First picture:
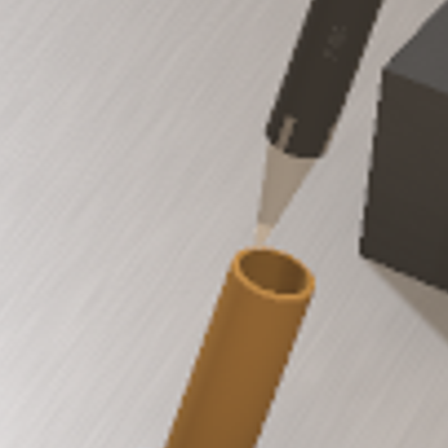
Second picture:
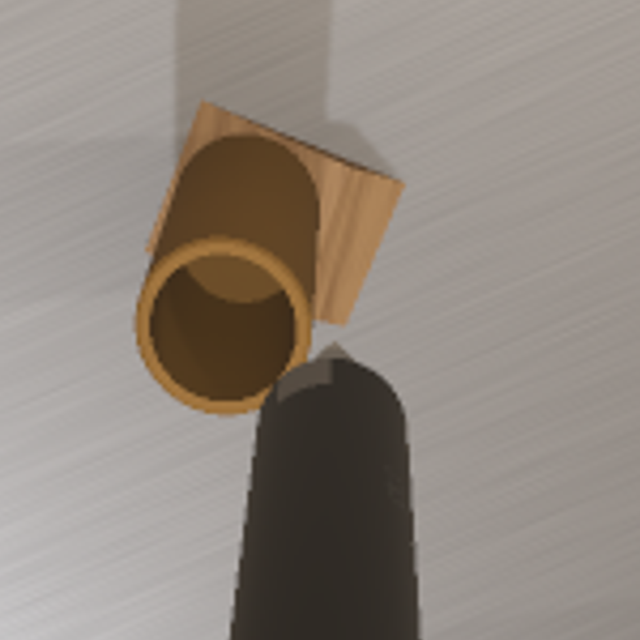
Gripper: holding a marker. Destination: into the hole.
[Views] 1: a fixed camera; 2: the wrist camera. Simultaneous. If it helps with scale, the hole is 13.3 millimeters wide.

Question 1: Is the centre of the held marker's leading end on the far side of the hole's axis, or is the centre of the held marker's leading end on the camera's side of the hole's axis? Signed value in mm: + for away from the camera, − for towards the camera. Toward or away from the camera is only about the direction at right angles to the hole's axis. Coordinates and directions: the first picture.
-9.2

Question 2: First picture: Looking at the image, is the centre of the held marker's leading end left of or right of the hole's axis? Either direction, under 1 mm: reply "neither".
Left
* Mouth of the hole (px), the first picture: (274, 272)
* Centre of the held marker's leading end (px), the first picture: (257, 247)
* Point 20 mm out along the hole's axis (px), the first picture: (305, 186)
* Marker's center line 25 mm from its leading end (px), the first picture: (297, 138)
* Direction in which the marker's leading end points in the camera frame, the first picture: [-0.20, 0.85, 0.49]
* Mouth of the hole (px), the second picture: (223, 329)
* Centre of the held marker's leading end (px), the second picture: (334, 349)
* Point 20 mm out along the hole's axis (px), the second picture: (211, 390)
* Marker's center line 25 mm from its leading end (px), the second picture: (332, 433)
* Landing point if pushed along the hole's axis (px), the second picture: (335, 320)
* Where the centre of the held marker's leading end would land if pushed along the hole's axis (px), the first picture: (241, 289)
